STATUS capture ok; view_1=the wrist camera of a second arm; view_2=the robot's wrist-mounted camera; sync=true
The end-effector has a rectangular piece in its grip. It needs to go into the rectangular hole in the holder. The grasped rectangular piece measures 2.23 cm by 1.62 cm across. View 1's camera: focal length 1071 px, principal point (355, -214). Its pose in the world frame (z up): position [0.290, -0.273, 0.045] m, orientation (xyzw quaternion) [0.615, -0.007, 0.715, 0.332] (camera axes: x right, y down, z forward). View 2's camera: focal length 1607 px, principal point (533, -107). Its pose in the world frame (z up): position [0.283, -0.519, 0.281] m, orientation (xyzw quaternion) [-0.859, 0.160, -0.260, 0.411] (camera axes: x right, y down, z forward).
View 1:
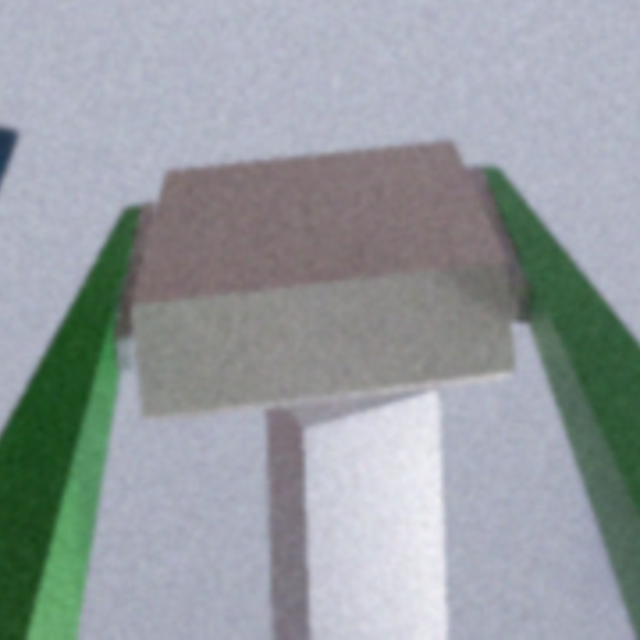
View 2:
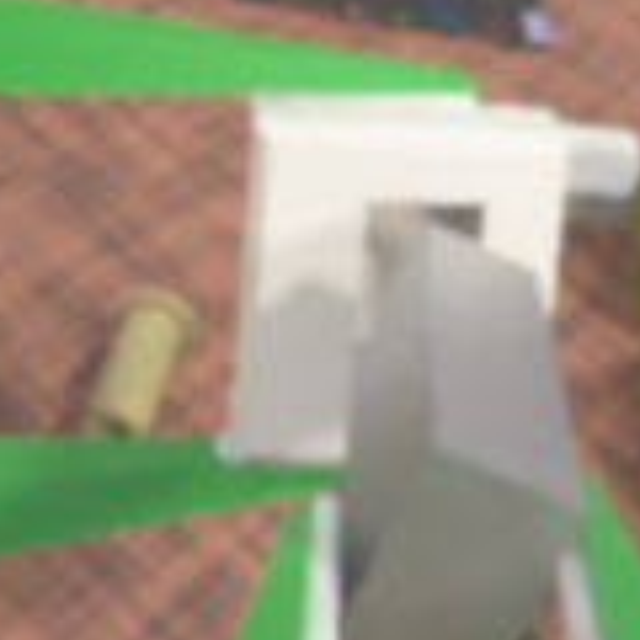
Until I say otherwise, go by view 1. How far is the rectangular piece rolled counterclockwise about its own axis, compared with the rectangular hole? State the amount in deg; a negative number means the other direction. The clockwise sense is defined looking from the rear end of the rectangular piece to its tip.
-22

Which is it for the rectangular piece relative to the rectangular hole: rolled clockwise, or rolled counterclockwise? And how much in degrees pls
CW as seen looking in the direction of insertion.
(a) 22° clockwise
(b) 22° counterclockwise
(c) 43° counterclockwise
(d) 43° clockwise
a

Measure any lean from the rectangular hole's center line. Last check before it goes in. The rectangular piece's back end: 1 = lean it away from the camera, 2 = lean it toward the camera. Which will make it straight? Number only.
1

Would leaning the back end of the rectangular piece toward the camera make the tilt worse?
Yes

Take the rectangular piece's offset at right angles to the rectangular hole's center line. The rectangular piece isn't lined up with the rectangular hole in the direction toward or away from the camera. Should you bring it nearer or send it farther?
Nearer

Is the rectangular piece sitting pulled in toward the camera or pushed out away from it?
Pushed out away from the camera, 2.1 mm.

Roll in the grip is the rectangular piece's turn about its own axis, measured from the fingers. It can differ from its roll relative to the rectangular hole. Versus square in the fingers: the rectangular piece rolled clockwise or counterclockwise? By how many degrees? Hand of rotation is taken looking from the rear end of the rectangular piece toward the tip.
Clockwise, 31°

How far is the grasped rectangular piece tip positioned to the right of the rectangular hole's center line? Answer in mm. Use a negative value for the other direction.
-0.5

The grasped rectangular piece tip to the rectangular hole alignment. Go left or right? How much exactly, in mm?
Right, 0.5 mm

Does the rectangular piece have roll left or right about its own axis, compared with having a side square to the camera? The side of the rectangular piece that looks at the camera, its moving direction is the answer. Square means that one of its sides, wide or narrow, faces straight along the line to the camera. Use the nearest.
Right

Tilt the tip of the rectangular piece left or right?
Left

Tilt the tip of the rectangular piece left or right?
Left

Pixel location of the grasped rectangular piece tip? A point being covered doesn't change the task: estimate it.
(350, 384)

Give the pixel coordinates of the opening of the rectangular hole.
(346, 310)

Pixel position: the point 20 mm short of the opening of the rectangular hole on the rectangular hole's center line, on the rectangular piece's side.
(357, 436)

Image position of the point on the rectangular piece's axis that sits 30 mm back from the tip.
(356, 582)

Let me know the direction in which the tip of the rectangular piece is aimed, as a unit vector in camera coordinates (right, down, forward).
[-0.03, -1.00, 0.04]

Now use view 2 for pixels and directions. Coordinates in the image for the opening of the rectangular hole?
(420, 281)

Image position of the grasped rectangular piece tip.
(445, 319)

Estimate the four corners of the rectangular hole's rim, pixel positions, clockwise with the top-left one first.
(366, 198), (487, 203), (472, 361), (353, 358)

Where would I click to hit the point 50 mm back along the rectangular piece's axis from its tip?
(456, 527)

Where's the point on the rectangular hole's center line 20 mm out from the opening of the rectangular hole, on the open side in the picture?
(435, 336)

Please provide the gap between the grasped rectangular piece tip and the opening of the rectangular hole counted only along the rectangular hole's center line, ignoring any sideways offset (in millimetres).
13.1 mm

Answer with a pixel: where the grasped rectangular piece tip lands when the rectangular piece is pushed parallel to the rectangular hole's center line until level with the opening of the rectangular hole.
(435, 284)

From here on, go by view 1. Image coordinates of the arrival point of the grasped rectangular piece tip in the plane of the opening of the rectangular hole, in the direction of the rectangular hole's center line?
(343, 303)

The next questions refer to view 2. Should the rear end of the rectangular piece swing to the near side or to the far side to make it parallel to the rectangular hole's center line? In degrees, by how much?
Near side, 1°
